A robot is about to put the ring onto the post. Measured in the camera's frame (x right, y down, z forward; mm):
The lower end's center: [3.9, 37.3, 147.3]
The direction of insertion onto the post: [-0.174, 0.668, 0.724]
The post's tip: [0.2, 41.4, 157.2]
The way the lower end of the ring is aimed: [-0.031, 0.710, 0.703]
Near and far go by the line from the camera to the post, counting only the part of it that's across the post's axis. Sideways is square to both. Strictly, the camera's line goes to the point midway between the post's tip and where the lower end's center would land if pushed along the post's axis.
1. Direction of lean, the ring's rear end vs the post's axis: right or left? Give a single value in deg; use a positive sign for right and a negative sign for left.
-9

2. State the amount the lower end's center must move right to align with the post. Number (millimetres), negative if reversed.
-3.0

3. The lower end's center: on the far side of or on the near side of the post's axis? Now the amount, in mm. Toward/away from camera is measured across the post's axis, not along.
2.8 mm to the near side
